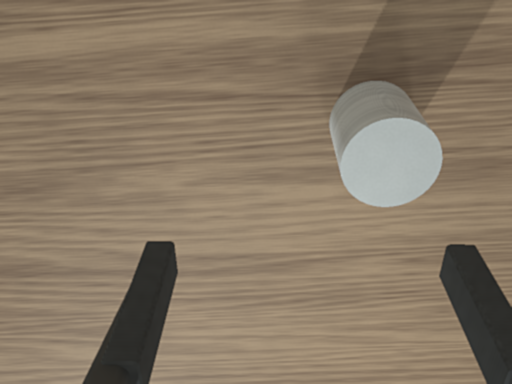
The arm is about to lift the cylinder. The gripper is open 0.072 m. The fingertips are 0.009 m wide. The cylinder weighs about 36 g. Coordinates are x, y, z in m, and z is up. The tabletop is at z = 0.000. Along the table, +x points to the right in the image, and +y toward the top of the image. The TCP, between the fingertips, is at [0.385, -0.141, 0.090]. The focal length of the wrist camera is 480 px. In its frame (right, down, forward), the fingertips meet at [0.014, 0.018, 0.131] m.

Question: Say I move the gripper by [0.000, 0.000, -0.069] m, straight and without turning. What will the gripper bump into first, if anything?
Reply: The cylinder

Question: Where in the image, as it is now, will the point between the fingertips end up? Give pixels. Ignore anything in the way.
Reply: [297, 148]

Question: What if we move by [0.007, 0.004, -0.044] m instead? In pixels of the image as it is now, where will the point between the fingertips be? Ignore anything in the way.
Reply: [321, 170]

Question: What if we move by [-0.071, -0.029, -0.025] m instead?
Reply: [98, 274]

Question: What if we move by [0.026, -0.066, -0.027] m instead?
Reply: [362, 350]

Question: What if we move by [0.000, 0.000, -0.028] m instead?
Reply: [303, 203]
